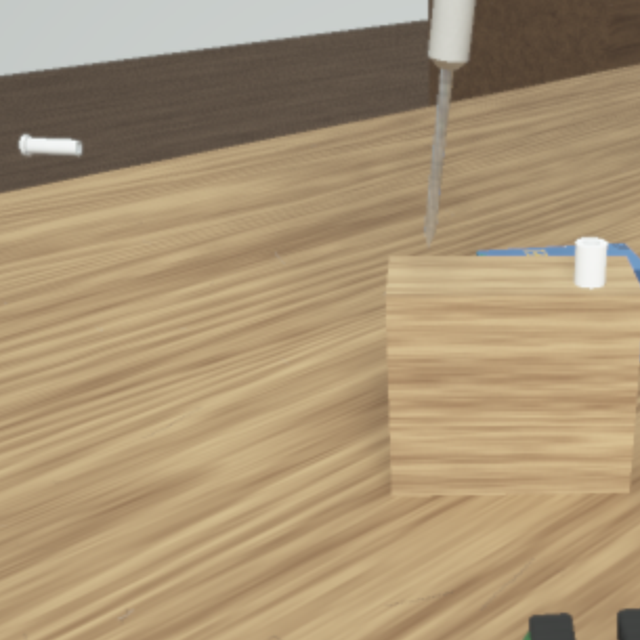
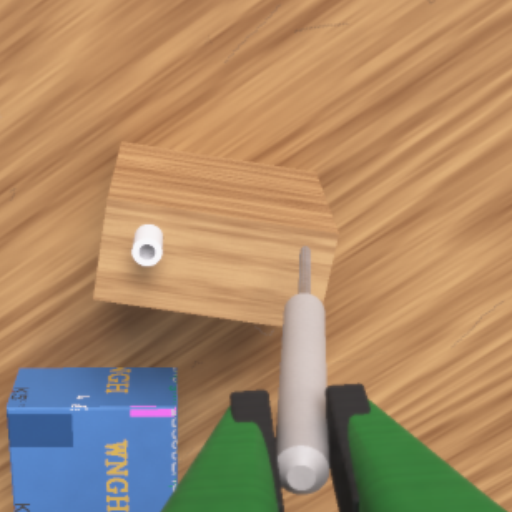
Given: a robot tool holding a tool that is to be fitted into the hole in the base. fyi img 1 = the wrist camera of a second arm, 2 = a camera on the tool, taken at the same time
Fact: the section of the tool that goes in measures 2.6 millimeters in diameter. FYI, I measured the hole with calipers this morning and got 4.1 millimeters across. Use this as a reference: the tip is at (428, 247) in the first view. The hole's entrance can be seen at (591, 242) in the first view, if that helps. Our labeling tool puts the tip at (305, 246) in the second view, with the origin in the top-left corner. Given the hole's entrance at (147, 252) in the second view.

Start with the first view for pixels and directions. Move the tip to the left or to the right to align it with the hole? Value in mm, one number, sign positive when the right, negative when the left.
36.3
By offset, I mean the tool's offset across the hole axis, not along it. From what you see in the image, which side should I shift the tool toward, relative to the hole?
The right
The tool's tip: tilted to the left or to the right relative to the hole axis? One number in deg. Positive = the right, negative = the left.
-6
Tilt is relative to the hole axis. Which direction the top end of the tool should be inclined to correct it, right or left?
It should be inclined to the left.
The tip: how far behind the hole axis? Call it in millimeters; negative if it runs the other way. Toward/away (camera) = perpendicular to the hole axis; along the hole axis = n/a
-10.8
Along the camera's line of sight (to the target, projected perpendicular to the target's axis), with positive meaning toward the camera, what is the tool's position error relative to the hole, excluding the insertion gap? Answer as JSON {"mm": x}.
{"mm": 10.8}
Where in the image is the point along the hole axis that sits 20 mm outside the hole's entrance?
(596, 155)
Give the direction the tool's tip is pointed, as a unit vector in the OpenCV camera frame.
[-0.13, 0.87, 0.47]
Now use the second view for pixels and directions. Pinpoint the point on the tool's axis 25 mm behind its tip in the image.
(304, 284)
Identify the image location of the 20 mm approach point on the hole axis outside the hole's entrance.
(143, 285)
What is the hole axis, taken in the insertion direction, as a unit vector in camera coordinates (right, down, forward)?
[-0.02, -0.35, 0.94]
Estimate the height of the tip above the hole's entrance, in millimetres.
1.6
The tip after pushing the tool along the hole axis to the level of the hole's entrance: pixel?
(304, 243)
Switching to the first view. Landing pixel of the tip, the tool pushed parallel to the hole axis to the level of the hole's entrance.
(428, 254)
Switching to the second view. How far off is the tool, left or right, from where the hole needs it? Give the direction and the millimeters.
37.9 mm right
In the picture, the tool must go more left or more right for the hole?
More left
